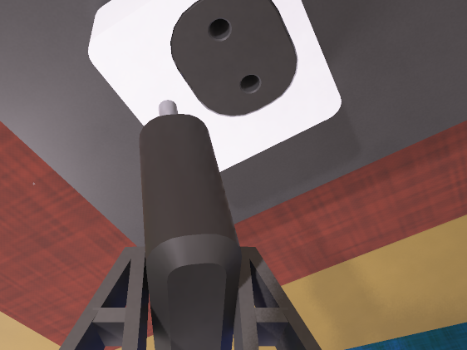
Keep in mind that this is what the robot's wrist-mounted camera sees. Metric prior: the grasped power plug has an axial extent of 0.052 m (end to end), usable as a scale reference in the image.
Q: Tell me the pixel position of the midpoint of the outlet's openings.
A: [235, 58]
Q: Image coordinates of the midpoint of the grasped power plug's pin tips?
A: [168, 140]
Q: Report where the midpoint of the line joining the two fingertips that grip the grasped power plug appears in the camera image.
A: [190, 259]
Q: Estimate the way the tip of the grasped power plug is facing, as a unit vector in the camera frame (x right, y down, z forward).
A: [-0.12, -0.64, 0.76]
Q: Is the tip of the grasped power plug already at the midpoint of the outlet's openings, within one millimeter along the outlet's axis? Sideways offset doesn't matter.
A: no
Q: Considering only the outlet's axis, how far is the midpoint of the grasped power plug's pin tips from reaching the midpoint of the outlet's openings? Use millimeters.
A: 24 mm
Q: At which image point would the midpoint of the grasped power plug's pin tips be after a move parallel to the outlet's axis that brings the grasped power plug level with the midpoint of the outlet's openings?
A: [165, 91]
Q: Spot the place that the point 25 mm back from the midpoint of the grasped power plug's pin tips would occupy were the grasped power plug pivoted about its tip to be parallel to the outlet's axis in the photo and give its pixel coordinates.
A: [173, 212]
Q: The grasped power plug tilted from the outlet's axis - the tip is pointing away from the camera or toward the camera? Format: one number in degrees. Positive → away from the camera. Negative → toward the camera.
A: +1
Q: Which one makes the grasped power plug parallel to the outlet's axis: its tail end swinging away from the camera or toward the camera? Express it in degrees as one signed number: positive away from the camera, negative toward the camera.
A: +1
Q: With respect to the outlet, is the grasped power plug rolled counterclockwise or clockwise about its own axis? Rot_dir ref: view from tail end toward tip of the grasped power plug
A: clockwise
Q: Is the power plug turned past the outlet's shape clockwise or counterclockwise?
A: clockwise
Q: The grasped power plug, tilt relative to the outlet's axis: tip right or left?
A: left
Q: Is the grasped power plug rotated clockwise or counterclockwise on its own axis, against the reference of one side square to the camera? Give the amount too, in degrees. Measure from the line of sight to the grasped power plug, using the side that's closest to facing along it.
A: 5° clockwise
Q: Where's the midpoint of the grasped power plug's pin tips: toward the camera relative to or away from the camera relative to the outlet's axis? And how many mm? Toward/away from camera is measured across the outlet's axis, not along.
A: 5 mm away
